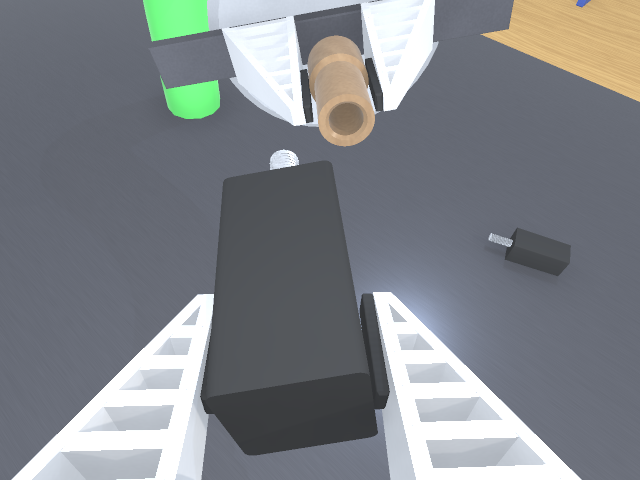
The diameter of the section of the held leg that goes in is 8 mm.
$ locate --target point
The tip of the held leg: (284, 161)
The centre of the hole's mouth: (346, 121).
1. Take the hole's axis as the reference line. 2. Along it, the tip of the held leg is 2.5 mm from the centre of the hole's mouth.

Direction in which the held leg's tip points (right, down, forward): [-0.09, -0.70, 0.71]

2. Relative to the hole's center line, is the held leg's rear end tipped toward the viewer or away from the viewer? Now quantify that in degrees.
Away, 1°
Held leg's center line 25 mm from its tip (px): (287, 222)
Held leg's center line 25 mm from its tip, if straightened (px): (283, 221)

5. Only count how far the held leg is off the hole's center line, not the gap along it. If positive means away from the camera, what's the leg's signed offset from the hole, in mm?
+8.9 mm

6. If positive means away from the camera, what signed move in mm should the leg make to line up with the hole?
-8.9 mm
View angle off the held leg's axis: 34°

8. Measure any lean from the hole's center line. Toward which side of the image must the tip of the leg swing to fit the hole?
Right

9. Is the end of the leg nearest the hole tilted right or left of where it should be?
left
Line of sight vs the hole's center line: 29°
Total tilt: 3°
